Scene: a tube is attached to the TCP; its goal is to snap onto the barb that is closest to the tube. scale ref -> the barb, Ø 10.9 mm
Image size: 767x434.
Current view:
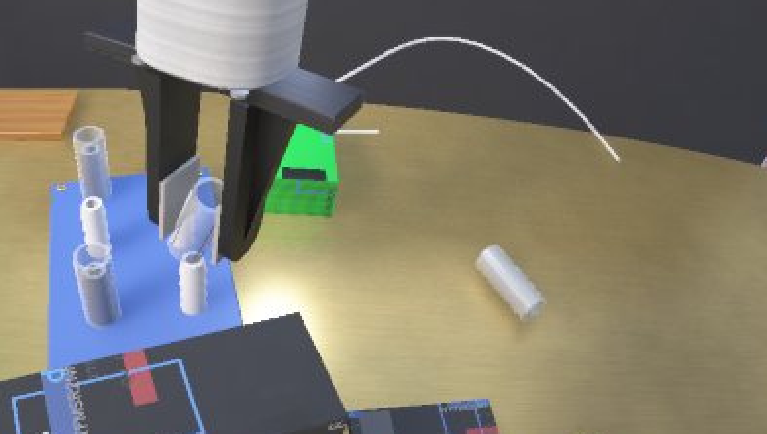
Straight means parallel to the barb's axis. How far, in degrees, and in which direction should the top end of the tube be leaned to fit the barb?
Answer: 15° to the left
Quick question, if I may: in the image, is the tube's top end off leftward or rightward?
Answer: It is off 15° rightward.
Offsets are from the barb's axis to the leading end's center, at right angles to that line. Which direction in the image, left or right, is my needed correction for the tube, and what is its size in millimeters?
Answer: Right, 2.4 mm
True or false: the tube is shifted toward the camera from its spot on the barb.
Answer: False
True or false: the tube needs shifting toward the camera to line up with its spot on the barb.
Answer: True
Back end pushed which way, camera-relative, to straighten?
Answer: Away from the camera.
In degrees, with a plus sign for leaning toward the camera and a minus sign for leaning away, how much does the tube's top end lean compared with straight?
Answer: +14°
